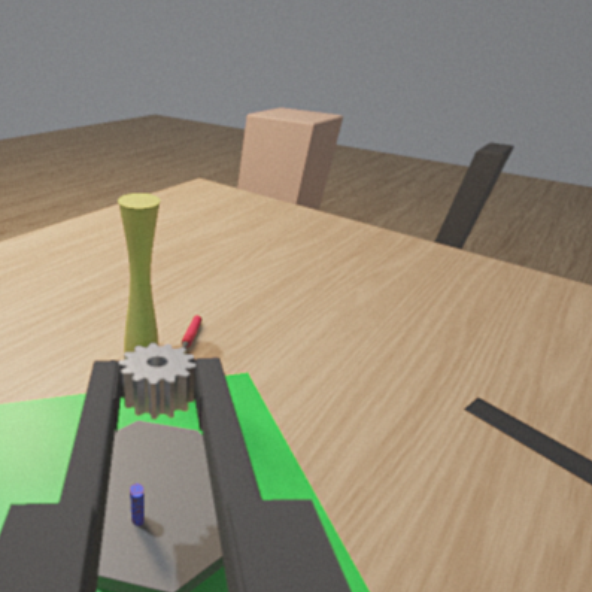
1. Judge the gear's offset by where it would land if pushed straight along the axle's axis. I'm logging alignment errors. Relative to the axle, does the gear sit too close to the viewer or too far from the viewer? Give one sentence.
It sits too far from the viewer.
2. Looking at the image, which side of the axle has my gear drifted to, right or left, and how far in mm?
Right, 10.4 mm
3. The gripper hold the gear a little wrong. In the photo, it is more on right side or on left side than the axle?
Right side
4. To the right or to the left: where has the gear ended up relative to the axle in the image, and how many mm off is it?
To the right, 10.4 mm
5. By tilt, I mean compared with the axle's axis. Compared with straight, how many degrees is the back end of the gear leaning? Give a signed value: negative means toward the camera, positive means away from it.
+10.1°
